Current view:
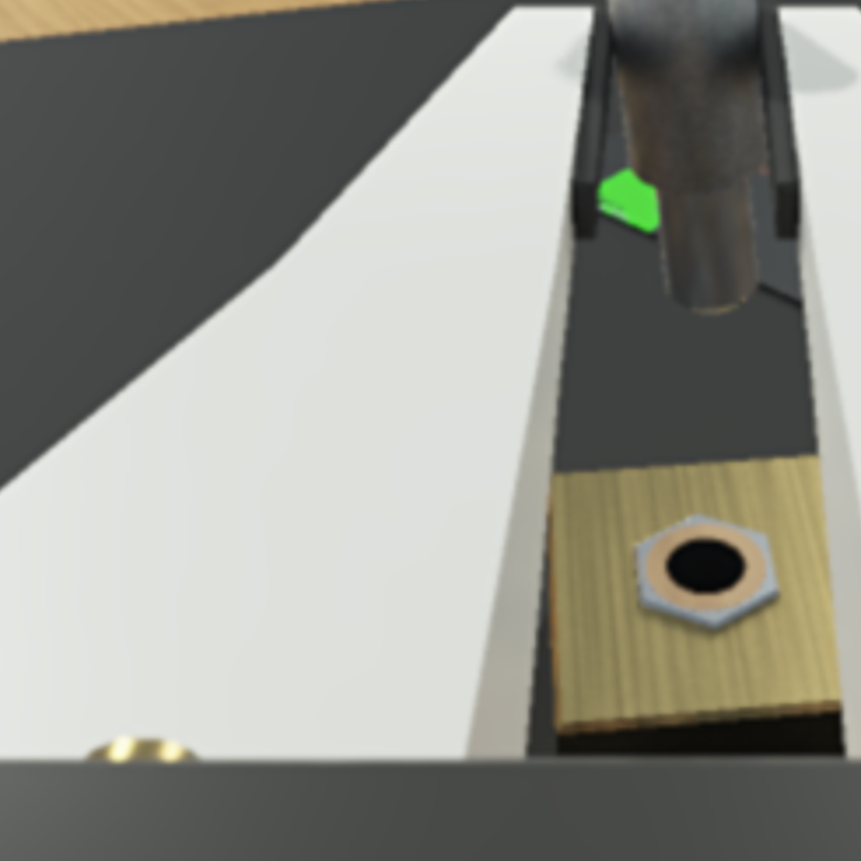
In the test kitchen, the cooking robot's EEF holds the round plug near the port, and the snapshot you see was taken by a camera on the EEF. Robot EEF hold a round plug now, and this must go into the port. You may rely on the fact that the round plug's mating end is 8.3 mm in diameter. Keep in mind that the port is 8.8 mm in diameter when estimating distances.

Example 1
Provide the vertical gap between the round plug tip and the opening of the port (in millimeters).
42.9 mm
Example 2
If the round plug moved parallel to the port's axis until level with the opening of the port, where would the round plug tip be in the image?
(710, 660)
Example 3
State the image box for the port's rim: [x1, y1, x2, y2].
[665, 537, 746, 595]
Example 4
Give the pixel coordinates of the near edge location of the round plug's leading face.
(713, 313)
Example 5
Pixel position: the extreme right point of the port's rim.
(746, 566)
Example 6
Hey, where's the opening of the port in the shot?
(705, 566)
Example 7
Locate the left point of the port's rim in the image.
(665, 565)
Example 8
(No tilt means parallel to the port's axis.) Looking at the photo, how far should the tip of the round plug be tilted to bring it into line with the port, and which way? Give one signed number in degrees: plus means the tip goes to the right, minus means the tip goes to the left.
-6°
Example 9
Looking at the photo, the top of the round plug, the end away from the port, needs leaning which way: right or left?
right
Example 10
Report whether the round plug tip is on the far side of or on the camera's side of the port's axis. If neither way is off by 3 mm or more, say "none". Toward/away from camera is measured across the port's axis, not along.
camera's side
